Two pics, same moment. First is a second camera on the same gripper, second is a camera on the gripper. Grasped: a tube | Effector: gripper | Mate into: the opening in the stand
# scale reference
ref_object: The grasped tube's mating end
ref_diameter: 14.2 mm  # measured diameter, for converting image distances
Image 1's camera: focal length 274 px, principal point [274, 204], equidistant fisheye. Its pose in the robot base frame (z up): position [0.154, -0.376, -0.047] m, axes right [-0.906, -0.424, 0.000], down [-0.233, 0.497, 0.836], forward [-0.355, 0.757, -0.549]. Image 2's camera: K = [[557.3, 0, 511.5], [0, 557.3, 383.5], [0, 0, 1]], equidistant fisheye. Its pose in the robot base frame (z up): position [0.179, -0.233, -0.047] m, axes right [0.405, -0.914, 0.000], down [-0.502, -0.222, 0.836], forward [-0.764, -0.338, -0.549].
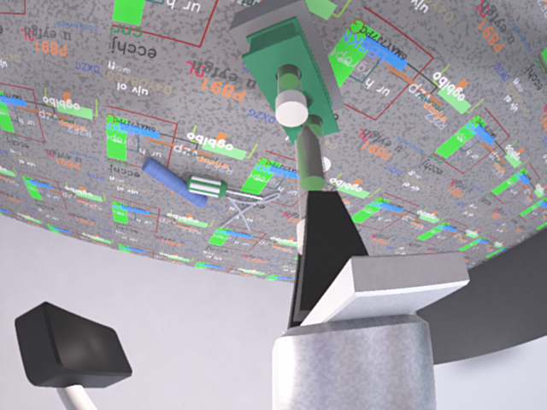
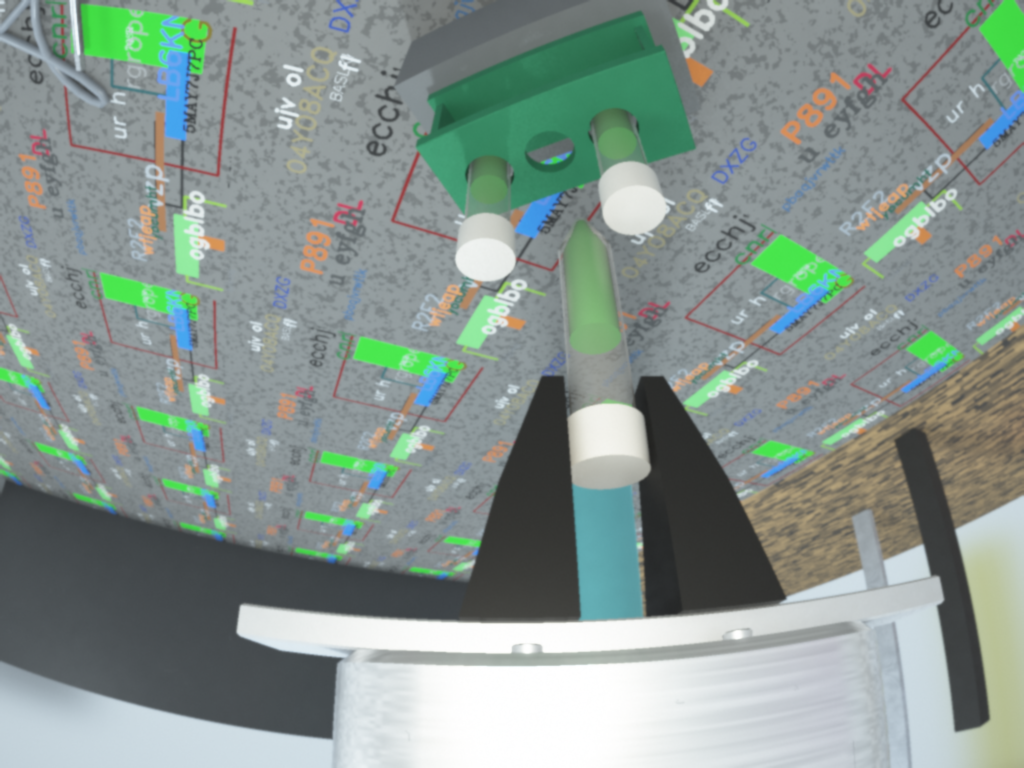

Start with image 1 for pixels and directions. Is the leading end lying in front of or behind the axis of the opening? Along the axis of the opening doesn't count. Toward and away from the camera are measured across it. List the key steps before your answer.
Image 1: leading end at [306, 126], opening at [301, 100]
Image 2: leading end at [581, 222], opening at [550, 152]
Let g be the gap along the axis, d the offset away from image 1's camera, and s the offset to the right in image 1
s ≈ 1.2 mm
In image 1 it looks 15.3 mm out along the axis: 0.58 g + 0.82 d = 15.3
In image 2 it looks 6.9 mm across the axis (right is positive): -1.0 d + 0.07 s = 6.9
Solving: g = 36.0 mm, d = -6.8 mm
Answer: In front
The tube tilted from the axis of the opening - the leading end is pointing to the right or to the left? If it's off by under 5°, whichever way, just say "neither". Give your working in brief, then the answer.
Leading end at [306, 126]
30 mm back along its center line: [310, 165]
If it were straight, that would be at [310, 165]
The difference has a component of 0.0 px to the left
At about 1.99 px/mm, that's 0.0 / 1.99 = 0.0 mm
Its rear end leans asin(0.0 / 30) = 0° that way
Answer: neither
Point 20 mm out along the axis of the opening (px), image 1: [303, 118]
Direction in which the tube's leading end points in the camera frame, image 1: [0.00, -0.84, 0.55]
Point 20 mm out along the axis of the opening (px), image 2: [553, 187]
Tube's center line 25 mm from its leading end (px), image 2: [589, 286]
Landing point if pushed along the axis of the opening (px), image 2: [571, 152]
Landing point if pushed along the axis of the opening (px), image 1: [301, 92]
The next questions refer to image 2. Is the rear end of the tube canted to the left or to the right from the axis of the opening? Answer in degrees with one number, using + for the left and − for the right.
0
